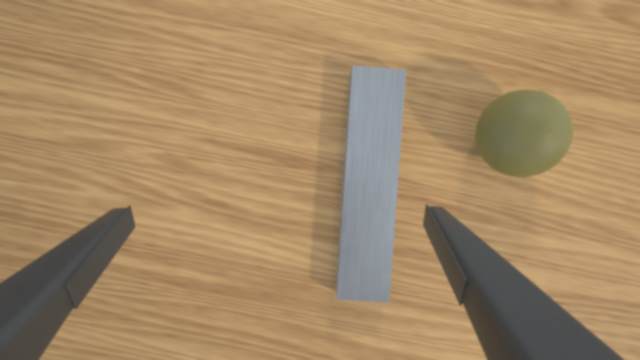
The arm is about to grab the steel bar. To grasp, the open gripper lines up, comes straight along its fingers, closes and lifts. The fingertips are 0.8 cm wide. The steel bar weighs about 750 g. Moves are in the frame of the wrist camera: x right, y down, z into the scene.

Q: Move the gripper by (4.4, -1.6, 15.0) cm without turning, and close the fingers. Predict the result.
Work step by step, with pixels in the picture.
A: Open fingertips: (300, 173) and (430, 173)
Their height above the table: 1.2 cm
Way in: clear.
The fingers overlap it by 0.7 cm from their tips.
Width at the pads: 3.6 cm
Once gripped, the pads press on it head-on.
Weight: about 750 g
Center of mass: (369, 184)
The pads can hold that.
Answer: It's held firmly, and lifts cleanly.

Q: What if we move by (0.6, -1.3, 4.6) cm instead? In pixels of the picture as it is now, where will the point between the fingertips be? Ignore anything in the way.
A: (305, 176)
